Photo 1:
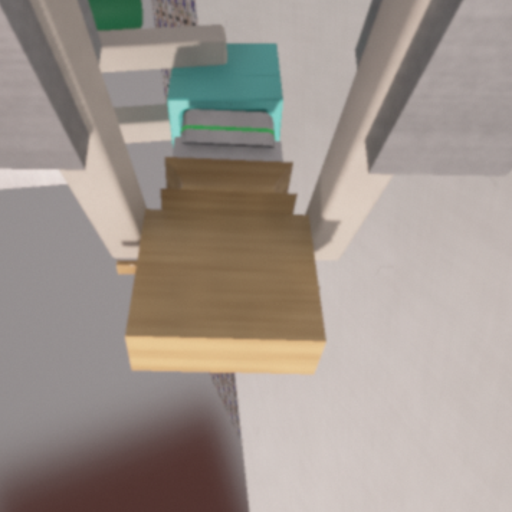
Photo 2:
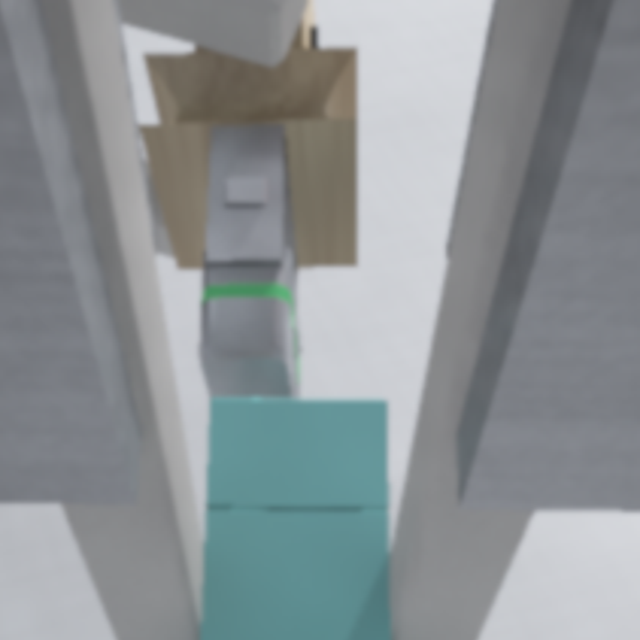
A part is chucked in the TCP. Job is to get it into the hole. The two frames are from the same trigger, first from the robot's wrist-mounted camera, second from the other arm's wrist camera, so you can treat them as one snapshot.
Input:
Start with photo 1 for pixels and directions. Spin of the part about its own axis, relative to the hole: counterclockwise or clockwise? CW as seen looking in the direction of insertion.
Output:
Clockwise
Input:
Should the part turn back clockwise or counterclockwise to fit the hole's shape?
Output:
counterclockwise
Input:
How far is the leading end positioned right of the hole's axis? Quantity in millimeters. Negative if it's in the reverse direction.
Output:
0.6
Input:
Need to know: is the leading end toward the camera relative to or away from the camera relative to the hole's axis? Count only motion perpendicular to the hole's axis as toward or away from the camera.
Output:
Toward
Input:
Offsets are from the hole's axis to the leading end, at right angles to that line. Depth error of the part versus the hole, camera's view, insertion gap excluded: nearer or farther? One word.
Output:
nearer
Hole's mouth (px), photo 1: (225, 125)
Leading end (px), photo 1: (227, 125)
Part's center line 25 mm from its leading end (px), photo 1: (227, 186)
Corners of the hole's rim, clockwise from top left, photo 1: (180, 109), (269, 110), (267, 140), (183, 140)
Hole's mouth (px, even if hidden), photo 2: (298, 463)
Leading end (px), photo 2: (252, 408)
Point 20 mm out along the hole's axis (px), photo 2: (300, 315)
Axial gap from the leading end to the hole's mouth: 7.6 mm
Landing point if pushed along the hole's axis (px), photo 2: (251, 465)
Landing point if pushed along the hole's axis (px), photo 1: (227, 109)
